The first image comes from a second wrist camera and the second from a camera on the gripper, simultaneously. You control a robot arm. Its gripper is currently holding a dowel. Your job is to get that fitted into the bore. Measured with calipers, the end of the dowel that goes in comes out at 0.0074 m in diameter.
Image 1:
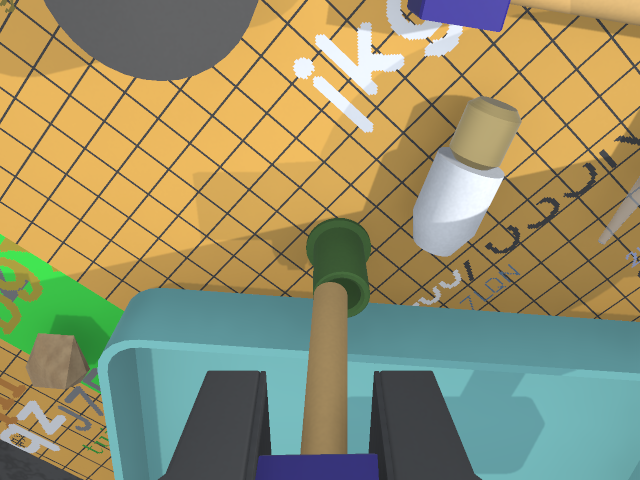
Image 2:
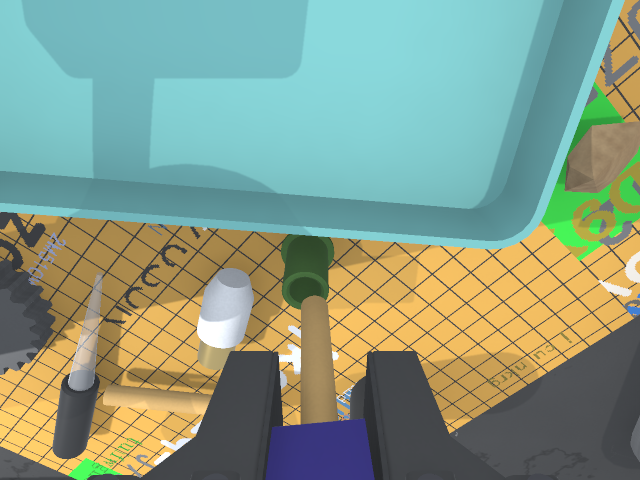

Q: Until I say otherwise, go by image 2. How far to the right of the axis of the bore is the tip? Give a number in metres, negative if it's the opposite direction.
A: +0.0027

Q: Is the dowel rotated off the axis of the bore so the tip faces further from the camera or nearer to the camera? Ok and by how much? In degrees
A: Further, 3°

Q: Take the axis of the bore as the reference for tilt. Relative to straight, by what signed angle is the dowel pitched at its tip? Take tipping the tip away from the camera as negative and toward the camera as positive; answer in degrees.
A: -3°

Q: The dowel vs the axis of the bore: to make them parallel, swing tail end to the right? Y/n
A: No

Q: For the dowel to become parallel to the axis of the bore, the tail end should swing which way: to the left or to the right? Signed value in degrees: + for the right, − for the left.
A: -2

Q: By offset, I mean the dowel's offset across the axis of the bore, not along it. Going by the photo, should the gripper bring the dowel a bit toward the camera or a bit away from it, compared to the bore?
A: A bit toward the camera, 2.5 mm.

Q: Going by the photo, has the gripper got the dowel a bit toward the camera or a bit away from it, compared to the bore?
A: A bit away from the camera, 2.5 mm.
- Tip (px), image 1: (330, 295)
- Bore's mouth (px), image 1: (341, 296)
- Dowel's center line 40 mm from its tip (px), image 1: (323, 453)
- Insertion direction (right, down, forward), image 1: [0.00, -0.49, 0.87]
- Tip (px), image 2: (314, 306)
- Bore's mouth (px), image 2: (305, 292)
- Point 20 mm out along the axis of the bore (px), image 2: (302, 341)
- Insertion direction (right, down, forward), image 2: [0.00, -0.49, 0.87]
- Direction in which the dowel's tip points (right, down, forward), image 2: [-0.04, -0.45, 0.89]
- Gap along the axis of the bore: 0.0032 m
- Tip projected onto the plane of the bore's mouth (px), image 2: (314, 299)
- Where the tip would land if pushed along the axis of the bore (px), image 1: (330, 287)
